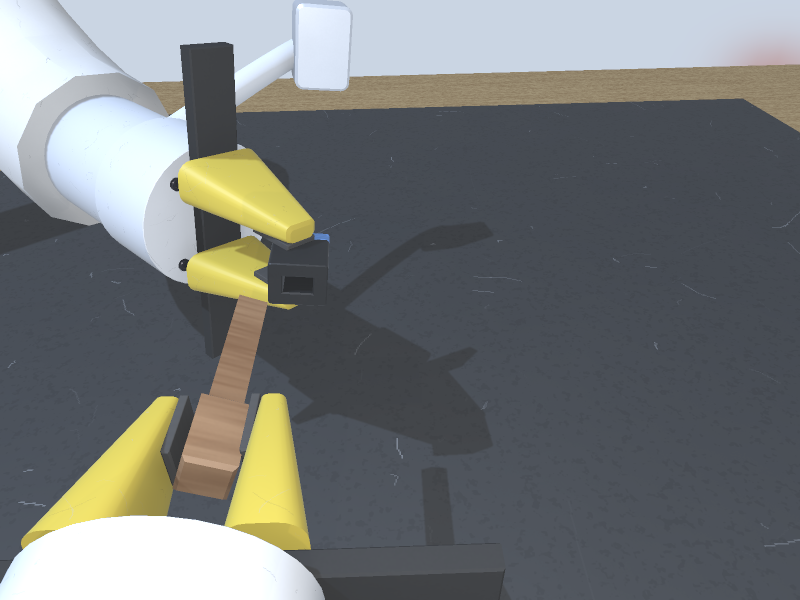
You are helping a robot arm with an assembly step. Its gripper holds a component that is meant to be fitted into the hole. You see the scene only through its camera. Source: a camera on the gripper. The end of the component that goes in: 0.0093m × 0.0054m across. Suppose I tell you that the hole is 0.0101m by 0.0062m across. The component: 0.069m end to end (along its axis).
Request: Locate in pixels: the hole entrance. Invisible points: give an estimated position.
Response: (297, 285)
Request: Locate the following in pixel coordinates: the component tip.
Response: (251, 304)
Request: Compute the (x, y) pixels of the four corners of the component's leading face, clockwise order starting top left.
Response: (239, 294), (267, 302), (263, 315), (235, 307)
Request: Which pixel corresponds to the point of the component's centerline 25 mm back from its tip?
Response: (238, 355)
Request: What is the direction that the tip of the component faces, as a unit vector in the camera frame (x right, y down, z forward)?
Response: [-0.04, -0.59, 0.81]
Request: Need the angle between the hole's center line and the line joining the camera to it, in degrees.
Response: 32
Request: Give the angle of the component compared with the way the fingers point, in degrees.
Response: 0
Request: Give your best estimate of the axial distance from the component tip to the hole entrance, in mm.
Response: 9
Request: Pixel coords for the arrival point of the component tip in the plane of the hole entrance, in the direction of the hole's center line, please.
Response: (254, 290)
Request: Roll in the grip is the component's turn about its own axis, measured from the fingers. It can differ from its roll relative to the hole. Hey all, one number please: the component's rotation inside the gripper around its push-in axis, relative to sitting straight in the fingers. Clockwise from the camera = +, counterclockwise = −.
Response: 22°
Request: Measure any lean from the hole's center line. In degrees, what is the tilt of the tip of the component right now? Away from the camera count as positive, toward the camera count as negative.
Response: -4°
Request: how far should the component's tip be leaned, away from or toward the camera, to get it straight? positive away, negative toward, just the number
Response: +4°
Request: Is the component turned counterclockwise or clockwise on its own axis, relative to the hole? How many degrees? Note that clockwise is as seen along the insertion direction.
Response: 16 degrees clockwise
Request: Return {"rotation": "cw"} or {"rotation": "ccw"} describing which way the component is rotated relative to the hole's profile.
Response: {"rotation": "cw"}
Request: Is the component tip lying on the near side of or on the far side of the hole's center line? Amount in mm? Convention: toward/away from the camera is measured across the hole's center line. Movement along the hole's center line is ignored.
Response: 5 mm to the far side
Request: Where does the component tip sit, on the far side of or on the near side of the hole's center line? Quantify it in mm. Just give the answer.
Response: 5 mm to the far side
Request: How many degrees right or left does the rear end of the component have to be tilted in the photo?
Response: 2° right.
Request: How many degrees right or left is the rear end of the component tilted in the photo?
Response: 2° left.
